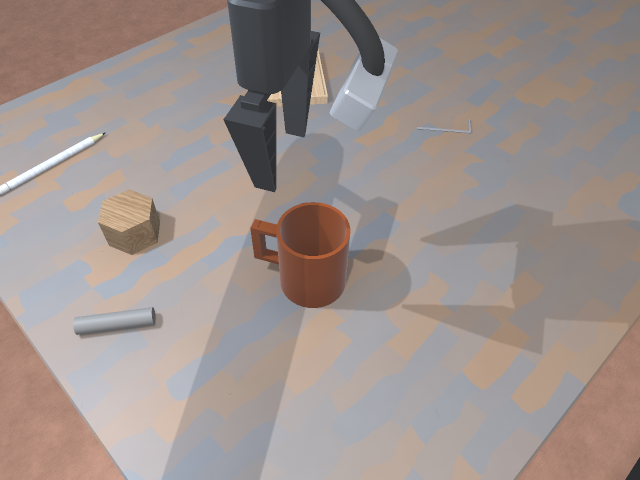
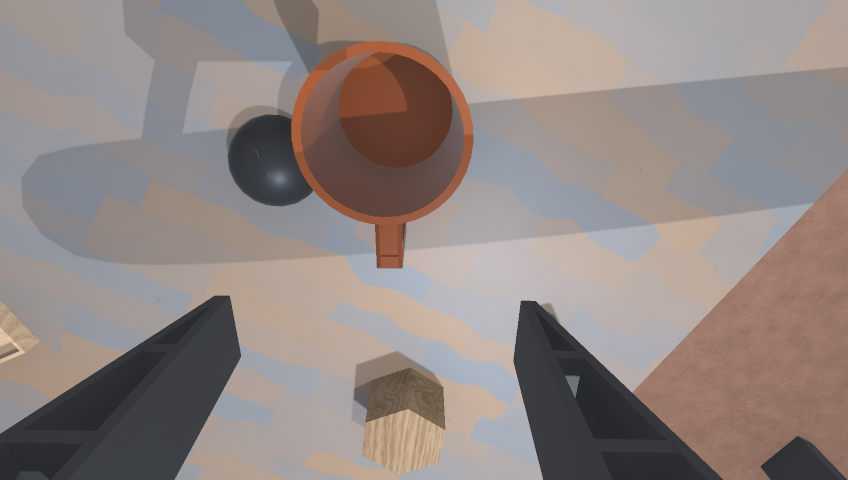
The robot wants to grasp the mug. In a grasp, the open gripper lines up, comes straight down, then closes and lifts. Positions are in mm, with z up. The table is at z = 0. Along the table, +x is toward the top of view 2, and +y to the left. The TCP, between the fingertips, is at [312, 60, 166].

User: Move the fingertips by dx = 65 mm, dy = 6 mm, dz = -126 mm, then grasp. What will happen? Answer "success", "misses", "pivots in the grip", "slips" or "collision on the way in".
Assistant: slips

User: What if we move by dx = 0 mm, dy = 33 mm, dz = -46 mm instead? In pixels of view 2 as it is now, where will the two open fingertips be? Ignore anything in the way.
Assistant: [190, 243] and [389, 247]

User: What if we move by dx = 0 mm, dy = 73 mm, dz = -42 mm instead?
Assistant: [59, 247] and [262, 251]
